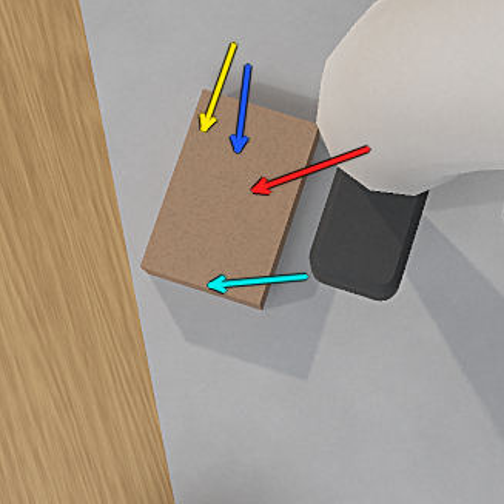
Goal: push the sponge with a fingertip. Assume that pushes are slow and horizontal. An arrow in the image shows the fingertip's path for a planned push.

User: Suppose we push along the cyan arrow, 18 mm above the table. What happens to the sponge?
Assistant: It slides, and turns clockwise by about 30° (seen from above).
